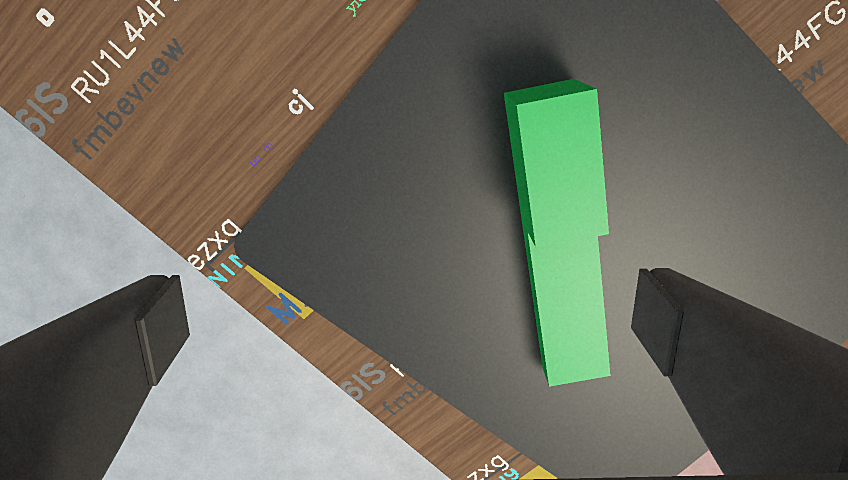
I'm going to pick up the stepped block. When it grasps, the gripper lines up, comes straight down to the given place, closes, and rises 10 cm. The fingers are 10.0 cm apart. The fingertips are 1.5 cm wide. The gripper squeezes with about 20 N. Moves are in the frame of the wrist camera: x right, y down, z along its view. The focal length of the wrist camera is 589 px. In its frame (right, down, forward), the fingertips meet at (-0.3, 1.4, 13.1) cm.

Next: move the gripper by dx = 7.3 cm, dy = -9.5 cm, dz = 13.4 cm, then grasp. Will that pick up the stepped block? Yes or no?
No

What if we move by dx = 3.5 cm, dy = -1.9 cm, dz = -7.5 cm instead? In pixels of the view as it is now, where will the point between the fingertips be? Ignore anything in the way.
(759, 187)

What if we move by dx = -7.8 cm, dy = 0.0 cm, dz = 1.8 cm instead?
(107, 294)

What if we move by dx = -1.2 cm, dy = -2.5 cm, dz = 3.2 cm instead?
(371, 199)

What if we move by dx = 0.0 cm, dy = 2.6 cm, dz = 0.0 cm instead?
(411, 418)
